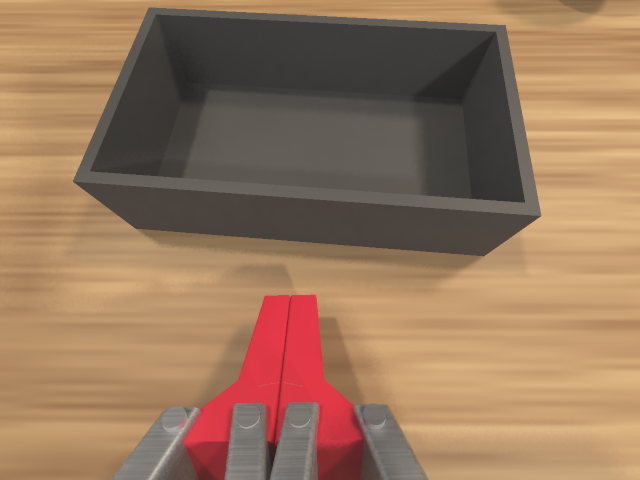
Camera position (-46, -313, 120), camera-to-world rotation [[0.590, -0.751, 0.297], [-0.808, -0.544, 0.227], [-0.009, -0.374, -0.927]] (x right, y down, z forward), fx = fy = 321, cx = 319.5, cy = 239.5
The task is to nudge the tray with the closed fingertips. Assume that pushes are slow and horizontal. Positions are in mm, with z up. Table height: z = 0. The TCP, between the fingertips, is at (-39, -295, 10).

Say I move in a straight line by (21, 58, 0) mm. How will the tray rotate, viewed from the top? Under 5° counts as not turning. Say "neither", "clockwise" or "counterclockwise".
clockwise
